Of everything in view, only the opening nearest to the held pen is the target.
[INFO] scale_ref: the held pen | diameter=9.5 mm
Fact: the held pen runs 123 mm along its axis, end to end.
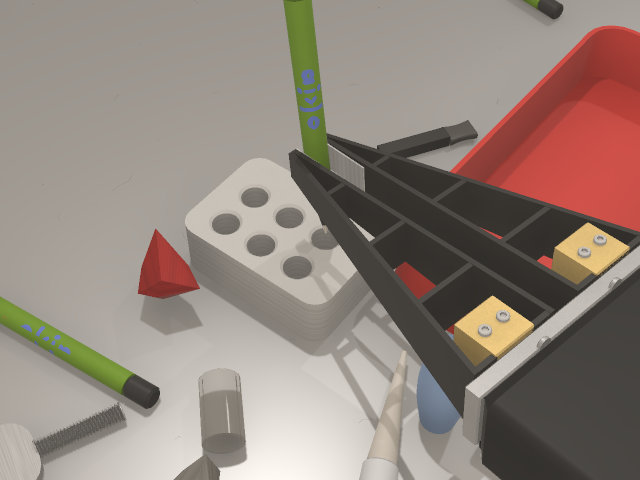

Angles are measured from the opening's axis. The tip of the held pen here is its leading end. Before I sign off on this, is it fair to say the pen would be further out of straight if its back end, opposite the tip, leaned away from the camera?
Yes
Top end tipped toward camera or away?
away
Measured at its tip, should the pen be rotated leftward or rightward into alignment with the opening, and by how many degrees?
Leftward, 6°
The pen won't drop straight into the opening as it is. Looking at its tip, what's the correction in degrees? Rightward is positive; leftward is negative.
-6°
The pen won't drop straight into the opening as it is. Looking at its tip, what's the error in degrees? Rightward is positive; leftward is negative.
+6°
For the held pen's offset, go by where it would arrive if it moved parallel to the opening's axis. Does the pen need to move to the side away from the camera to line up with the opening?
No
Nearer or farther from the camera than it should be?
farther
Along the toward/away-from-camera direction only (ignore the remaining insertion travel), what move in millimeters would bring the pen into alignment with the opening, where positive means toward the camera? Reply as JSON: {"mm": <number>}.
{"mm": 1.6}
